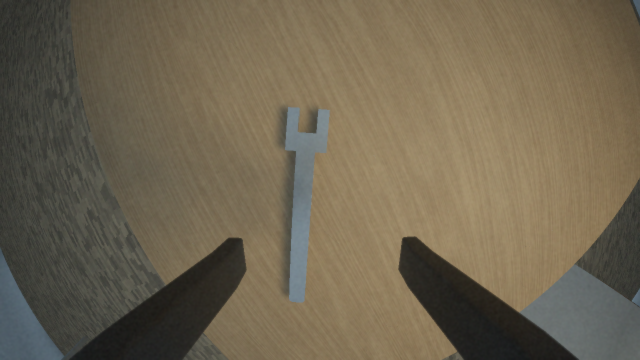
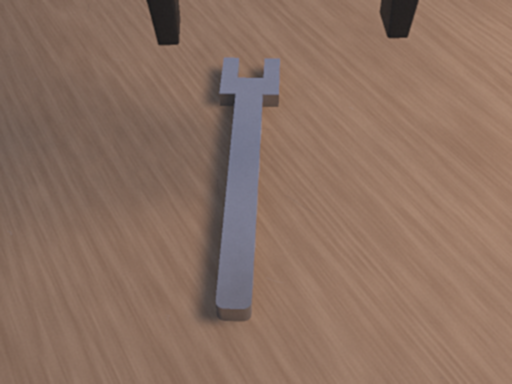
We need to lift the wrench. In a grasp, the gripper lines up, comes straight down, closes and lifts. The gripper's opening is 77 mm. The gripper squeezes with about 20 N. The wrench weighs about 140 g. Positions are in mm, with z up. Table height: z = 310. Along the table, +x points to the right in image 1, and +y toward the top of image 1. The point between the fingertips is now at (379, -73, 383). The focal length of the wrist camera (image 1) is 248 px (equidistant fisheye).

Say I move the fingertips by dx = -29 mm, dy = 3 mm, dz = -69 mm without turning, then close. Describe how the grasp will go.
It's held firmly, and lifts cleanly.

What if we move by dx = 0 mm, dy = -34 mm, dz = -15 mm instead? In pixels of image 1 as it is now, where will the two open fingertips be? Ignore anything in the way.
(259, 292) and (386, 291)
